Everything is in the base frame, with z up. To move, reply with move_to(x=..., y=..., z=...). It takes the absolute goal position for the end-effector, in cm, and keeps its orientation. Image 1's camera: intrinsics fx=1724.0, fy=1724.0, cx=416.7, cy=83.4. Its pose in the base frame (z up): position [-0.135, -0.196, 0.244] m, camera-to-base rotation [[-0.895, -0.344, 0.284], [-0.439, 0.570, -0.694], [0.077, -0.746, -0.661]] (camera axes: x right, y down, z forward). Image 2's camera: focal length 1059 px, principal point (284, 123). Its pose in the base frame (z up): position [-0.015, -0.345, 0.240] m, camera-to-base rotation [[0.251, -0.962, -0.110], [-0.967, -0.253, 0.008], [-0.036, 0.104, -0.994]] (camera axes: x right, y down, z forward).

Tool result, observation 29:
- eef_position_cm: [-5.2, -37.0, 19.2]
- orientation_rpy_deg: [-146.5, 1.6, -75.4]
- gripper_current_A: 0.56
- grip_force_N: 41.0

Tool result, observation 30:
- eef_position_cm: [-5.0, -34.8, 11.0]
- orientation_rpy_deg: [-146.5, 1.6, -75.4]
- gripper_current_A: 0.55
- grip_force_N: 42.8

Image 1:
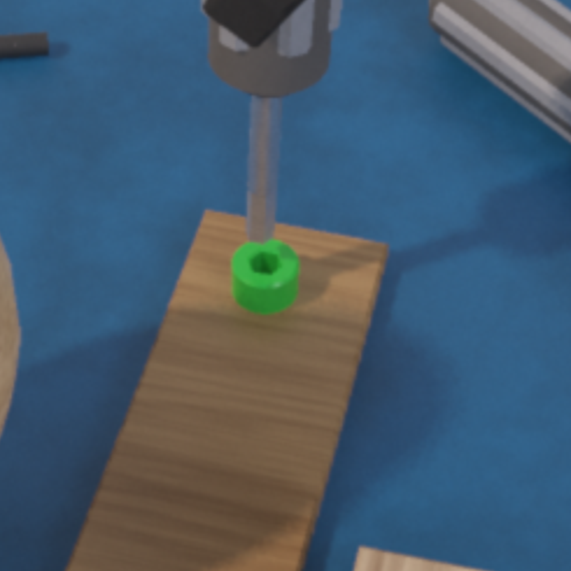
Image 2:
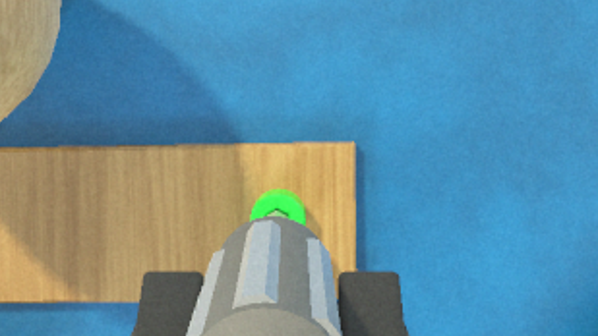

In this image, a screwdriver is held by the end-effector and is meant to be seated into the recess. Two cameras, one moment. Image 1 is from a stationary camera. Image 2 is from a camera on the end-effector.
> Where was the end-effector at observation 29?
[-5.2, -37.0, 19.2]
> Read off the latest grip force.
42.8 N
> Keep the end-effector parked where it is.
move_to(x=-5.0, y=-34.8, z=11.0)
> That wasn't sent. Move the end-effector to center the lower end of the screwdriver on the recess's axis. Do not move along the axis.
move_to(x=-5.1, y=-34.8, z=11.0)
